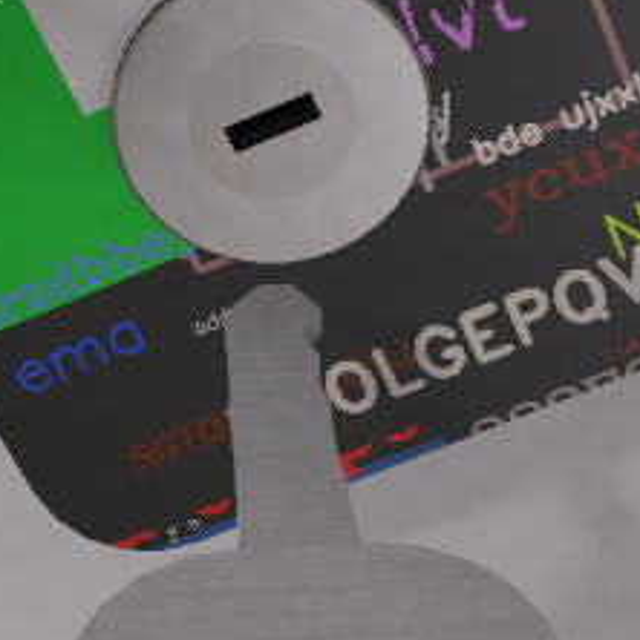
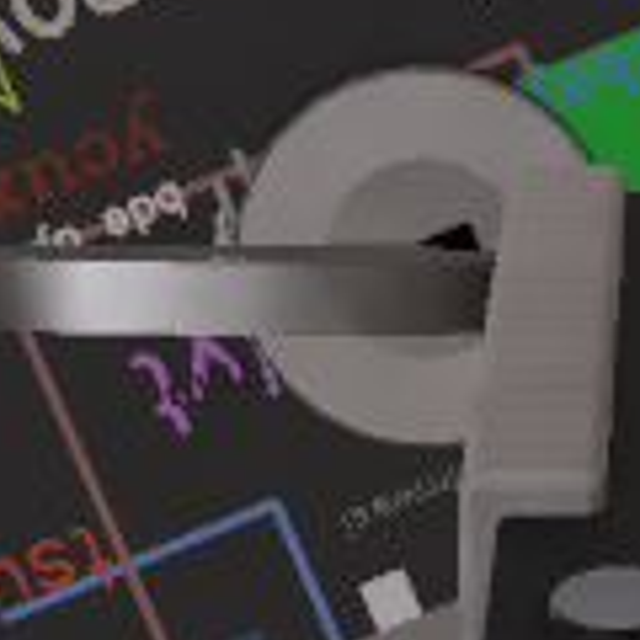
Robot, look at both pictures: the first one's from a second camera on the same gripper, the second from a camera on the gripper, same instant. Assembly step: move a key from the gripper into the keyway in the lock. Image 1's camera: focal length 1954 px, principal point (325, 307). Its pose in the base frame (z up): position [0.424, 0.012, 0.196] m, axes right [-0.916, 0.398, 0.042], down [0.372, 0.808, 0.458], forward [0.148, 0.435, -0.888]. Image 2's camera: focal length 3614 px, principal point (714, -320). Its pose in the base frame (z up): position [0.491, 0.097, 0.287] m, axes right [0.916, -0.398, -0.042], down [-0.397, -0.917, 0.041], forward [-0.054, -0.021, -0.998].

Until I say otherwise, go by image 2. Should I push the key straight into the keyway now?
No. Tilt the key's back end 2° right and 10° down in the image, pivoting on its tip. Roll it 24° counterclockwise, as seen from its back end. Move the key 4.3 mm down in the image. Then guide it straight in.
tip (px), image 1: (275, 296)
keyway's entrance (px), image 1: (272, 122)
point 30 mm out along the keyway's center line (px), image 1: (280, 295)
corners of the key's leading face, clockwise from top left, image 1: (259, 284), (290, 283), (290, 308), (259, 309)
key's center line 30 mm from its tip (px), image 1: (307, 608)
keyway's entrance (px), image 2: (424, 258)
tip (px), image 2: (383, 261)
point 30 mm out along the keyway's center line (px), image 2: (360, 364)
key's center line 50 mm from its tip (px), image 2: (193, 295)
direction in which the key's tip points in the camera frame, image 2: [0.08, 0.13, 0.99]
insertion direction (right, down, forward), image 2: [0.04, -0.04, 1.00]
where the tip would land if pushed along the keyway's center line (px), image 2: (428, 193)
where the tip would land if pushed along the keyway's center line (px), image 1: (269, 172)
